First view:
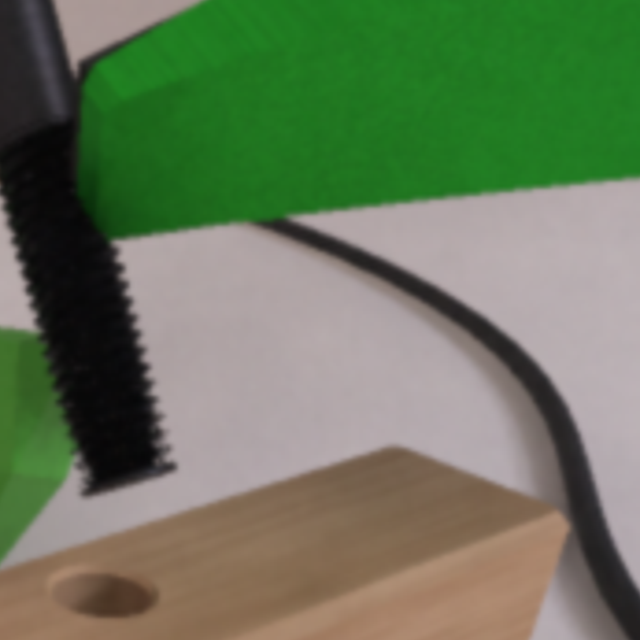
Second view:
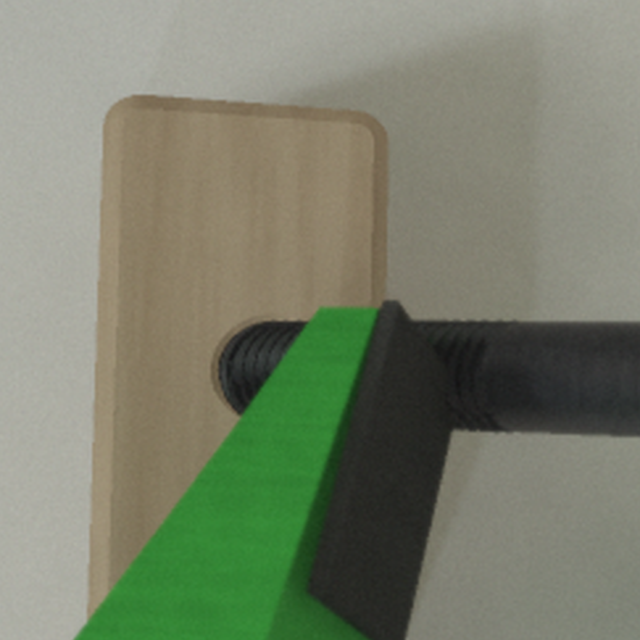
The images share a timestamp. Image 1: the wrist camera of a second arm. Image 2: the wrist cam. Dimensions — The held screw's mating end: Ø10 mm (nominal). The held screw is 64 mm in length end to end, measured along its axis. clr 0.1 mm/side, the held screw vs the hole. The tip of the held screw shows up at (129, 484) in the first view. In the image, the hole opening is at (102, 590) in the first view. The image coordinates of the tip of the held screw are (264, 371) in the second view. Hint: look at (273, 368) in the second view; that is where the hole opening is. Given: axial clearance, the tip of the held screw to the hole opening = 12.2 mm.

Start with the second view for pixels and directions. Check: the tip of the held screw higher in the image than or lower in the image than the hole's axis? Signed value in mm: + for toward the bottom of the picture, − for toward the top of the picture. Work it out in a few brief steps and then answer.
Leading end at (264, 371), hole at (273, 368)
Gap along the axis ≈ 12.2 mm
Pushed straight in, it lands at (257, 372)
Its miss has a component of 3.2 px toward the bottom of the picture
Scale that way ≈ 9.59 px/mm
Offset = 3.2 / 9.59 = 0.3 mm
Answer: +0.3

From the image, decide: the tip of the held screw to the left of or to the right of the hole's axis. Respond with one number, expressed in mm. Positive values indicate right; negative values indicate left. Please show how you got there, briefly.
Leading end at (264, 371), hole at (273, 368)
Gap along the axis ≈ 12.2 mm
Pushed straight in, it lands at (257, 372)
Its miss has a component of 16.4 px left
Scale that way ≈ 10.78 px/mm
Offset = 16.4 / 10.78 = 1.5 mm
Answer: -1.5

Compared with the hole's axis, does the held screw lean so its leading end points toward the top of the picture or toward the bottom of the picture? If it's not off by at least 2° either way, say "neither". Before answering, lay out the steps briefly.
Leading end at (264, 371)
30 mm back along its center line: (493, 376)
If it were straight, that would be at (285, 368)
The difference has a component of 6.2 px toward the bottom of the picture
At about 12.0 px/mm, that's 6.2 / 12.0 = 0.5 mm
Its tail end leans asin(0.5 / 30) = 1° that way, so its leading end points toward the top of the picture
Answer: neither

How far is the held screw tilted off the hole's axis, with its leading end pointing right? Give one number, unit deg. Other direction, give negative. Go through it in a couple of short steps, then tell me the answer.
Leading end at (264, 371)
30 mm back along its center line: (493, 376)
If it were straight, that would be at (285, 368)
The difference has a component of 215.6 px right
At about 12.94 px/mm, that's 215.6 / 12.94 = 16.7 mm
Its tail end leans asin(16.7 / 30) = 34° that way, so its leading end points left
Answer: -34
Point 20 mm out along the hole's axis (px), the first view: (126, 402)
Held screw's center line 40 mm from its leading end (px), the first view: (19, 74)
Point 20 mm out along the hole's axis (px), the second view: (287, 367)
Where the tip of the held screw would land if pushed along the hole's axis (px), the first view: (114, 595)
